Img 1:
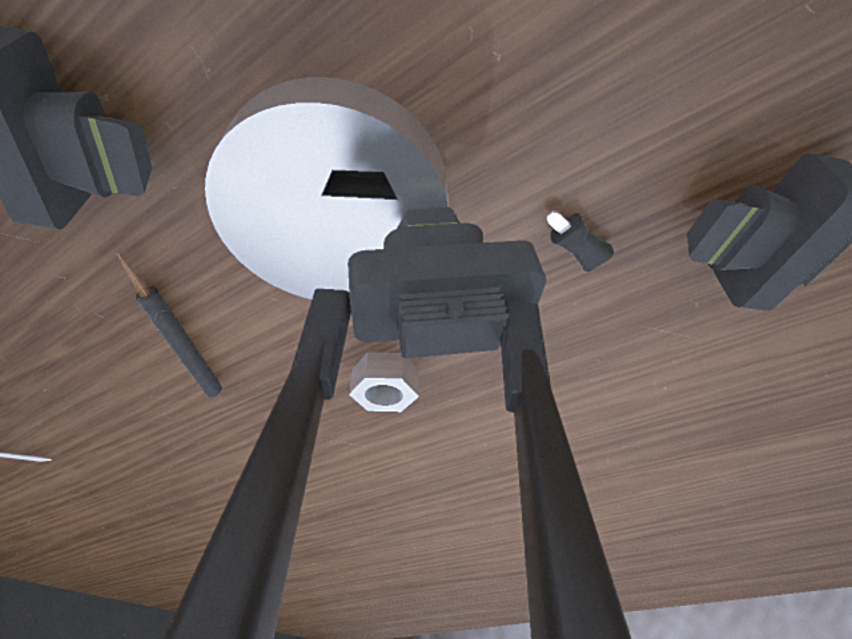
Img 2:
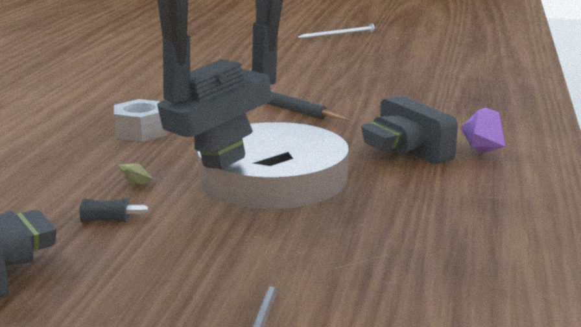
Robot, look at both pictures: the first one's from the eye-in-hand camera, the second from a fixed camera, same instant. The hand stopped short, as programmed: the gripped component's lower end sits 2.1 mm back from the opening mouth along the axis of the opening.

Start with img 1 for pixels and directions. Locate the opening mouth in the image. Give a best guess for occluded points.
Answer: (358, 184)
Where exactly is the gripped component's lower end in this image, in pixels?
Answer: (428, 218)
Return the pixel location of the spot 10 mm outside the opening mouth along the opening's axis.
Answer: (355, 202)
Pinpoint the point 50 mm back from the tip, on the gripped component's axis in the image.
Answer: (453, 335)
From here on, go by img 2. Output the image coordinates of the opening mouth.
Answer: (276, 159)
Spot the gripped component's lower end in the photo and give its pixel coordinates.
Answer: (228, 161)
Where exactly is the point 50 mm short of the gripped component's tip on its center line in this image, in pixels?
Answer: (209, 71)
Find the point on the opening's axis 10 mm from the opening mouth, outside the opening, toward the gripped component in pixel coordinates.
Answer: (275, 142)
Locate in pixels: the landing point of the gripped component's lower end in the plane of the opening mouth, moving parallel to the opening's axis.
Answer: (228, 165)
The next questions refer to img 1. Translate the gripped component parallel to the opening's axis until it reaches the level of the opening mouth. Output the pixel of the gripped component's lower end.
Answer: (428, 215)
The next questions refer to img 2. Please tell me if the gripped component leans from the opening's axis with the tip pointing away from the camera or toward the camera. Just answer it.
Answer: Away
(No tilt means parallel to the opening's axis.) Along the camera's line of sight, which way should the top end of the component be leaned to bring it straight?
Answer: Away from the camera
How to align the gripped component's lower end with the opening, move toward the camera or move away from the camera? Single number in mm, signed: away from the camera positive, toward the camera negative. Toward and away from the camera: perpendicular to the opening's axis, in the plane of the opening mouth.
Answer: 5.9
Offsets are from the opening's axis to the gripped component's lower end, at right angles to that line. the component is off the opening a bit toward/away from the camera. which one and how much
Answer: toward, 5.9 mm
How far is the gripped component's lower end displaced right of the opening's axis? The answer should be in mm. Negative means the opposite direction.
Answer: -25.2
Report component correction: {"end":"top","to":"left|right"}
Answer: {"end":"top","to":"right"}
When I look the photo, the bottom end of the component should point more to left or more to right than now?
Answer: left
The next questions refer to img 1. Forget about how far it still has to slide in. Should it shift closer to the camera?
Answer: Yes
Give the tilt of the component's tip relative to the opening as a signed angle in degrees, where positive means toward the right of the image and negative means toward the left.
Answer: -9°
